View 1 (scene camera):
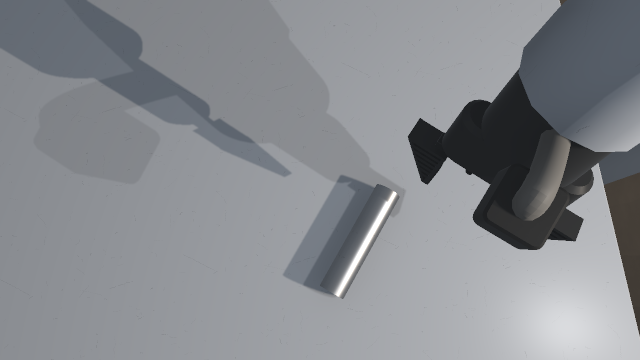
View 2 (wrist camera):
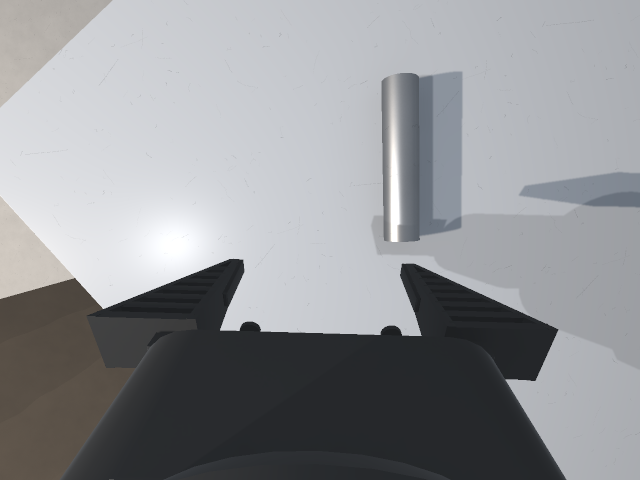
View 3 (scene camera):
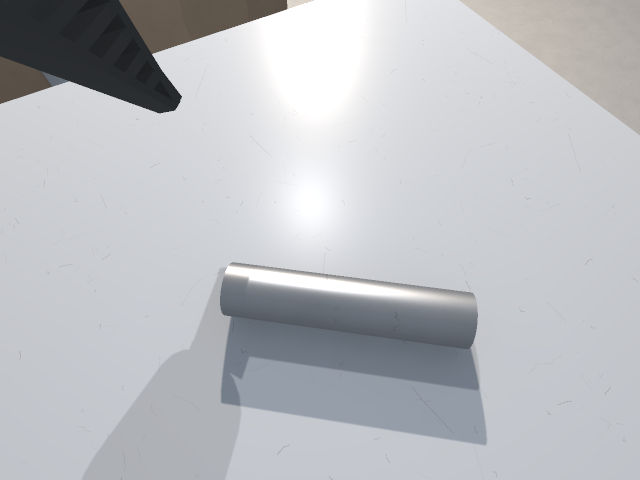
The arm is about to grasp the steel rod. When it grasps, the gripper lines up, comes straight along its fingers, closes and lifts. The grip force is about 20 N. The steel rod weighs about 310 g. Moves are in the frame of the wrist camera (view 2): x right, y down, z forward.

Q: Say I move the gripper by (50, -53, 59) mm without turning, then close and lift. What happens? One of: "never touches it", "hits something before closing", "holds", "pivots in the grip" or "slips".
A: never touches it

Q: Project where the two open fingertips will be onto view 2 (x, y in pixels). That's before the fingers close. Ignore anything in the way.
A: (354, 166) and (461, 168)
